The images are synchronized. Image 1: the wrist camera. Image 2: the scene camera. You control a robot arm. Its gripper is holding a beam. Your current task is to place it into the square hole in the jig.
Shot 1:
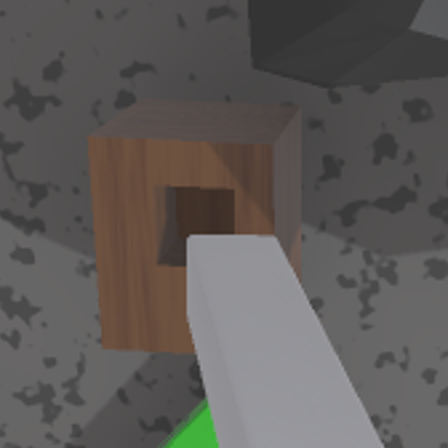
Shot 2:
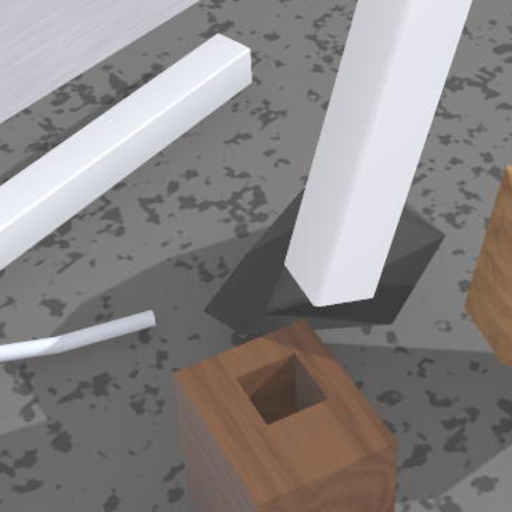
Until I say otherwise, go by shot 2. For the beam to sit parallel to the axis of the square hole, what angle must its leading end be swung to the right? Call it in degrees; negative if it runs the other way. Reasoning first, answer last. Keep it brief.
Leading end at (328, 279)
50 mm back along its center line: (389, 81)
If it were straight, that would be at (328, 94)
The difference has a component of 62.6 px to the right
At about 5.25 px/mm, that's 62.6 / 5.25 = 11.9 mm
Its tail end leans asin(11.9 / 50) = 14° that way, so its leading end points to the left
=> 14

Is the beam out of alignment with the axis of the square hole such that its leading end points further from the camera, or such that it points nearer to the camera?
Nearer

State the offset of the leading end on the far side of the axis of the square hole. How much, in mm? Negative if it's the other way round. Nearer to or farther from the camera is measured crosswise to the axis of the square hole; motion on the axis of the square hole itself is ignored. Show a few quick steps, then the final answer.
Shot 2: leading end at (328, 279), square hole at (281, 388)
Shot 1: leading end at (232, 278), square hole at (194, 227)
Let g be the gap along the axis, d the offset away from shot 2's camera, and s the offset to the right in shot 2
s ≈ 10.9 mm
In shot 2 it looks 22.6 mm out along the axis: 0.64 g + 0.77 d - 0.02 s = 22.6
In shot 1 it looks 2.9 mm out along the axis: 0.31 g - 0.94 d - 0.15 s = 2.9
Solving: g = 29.7 mm, d = 5.0 mm
=> 5.0

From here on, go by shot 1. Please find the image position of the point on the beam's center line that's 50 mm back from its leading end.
(272, 388)

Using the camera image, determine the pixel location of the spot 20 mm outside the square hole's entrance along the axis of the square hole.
(173, 256)

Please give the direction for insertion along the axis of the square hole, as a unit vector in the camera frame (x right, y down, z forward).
[0.03, -0.43, 0.90]

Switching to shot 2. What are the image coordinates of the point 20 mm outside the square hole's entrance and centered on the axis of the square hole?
(279, 328)

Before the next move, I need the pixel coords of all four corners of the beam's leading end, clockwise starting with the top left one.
(282, 262), (342, 253), (375, 297), (314, 307)

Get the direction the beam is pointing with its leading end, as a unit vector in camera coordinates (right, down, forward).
[-0.19, 0.81, 0.56]

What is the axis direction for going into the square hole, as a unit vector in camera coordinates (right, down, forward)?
[0.05, 0.75, 0.66]

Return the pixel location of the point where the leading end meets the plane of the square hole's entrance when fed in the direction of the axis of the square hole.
(329, 370)

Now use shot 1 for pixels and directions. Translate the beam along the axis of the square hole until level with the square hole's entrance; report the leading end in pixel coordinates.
(257, 234)
